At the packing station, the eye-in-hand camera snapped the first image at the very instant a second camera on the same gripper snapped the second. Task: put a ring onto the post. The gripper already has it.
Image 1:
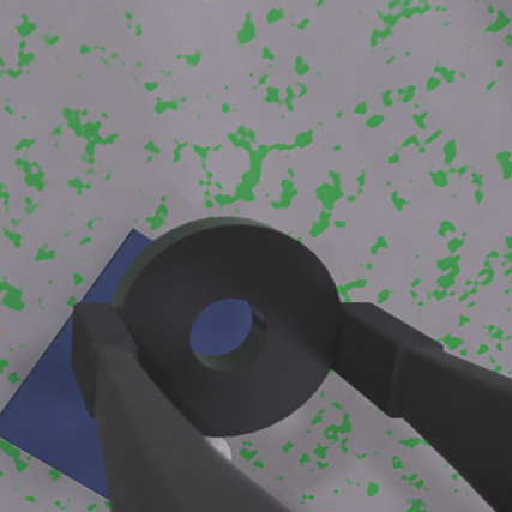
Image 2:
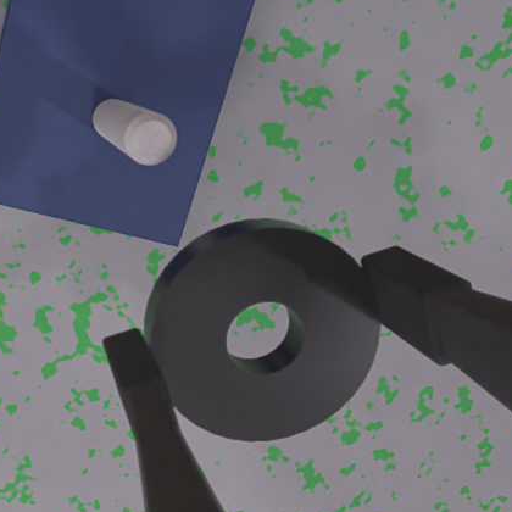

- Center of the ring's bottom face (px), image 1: (215, 321)
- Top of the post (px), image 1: (210, 460)
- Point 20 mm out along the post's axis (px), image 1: (237, 507)
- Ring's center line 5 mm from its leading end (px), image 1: (223, 329)
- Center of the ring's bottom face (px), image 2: (251, 324)
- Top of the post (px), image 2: (152, 139)
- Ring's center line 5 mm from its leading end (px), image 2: (259, 332)
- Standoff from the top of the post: 14.5 mm
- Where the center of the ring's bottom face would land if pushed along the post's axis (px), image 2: (231, 303)
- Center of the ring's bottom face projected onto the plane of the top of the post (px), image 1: (195, 300)
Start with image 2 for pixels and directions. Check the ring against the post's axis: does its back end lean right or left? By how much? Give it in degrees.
0 degrees
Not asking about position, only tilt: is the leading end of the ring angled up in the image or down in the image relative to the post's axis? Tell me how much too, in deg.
Up, 1 degree
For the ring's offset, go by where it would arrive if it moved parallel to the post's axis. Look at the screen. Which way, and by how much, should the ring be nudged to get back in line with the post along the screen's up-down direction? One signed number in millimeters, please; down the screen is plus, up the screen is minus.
-36.9 mm
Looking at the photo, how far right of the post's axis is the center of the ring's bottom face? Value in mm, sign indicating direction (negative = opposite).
20.1
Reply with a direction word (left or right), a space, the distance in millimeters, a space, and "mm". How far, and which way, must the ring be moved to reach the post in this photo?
left 20.1 mm
